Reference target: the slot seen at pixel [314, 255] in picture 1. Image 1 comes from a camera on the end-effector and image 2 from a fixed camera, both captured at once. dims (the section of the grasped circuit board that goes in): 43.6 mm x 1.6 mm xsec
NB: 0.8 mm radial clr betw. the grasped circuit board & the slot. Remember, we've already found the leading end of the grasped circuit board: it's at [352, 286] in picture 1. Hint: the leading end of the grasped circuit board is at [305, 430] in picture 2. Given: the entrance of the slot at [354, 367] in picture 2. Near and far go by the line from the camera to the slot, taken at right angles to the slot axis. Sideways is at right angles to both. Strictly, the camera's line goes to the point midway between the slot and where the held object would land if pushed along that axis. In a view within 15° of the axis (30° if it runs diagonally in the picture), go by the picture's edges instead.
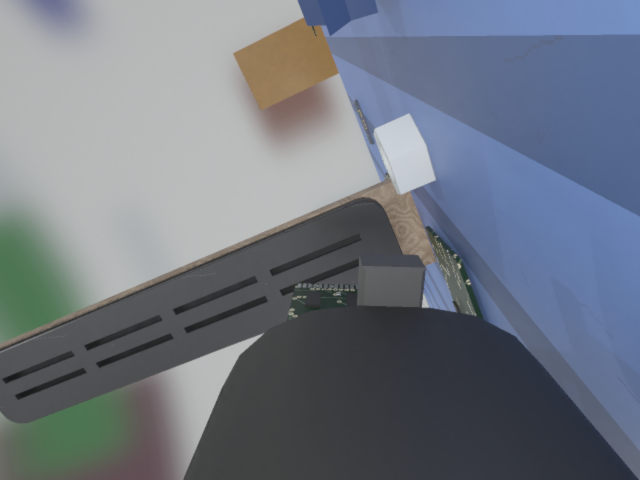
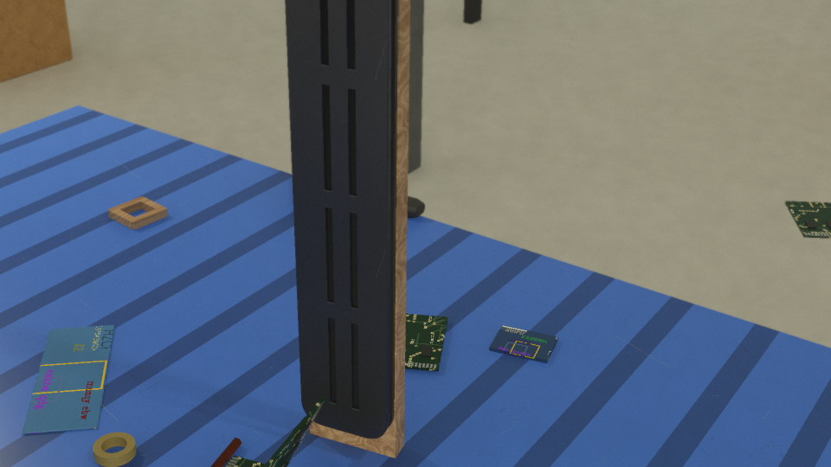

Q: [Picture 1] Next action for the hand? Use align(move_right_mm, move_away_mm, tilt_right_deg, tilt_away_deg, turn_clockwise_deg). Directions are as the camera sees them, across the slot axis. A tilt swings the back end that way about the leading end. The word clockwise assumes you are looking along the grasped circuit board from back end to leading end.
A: align(-16.1, -1.0, 0, 0, -25)
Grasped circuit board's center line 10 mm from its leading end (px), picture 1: [353, 297]
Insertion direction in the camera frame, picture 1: [0.04, -0.29, 0.96]
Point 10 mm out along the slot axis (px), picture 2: [344, 379]
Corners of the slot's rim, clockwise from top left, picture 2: [350, 323], [357, 325], [358, 410], [352, 408]
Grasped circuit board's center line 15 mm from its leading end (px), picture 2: [288, 451]
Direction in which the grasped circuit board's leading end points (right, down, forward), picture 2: [0.39, -0.43, 0.82]
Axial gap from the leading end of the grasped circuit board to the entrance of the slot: 32.0 mm
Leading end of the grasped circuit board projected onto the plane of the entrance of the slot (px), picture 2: [339, 389]
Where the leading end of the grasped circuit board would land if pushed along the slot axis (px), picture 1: [349, 258]
